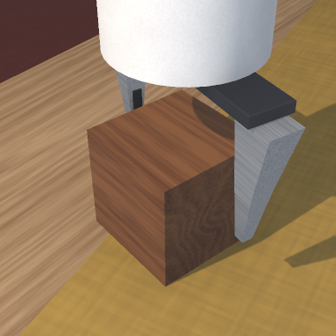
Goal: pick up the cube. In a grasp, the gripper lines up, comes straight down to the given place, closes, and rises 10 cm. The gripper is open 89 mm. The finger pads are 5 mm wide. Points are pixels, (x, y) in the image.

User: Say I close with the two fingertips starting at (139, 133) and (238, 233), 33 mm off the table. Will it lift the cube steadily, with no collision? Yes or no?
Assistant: Yes
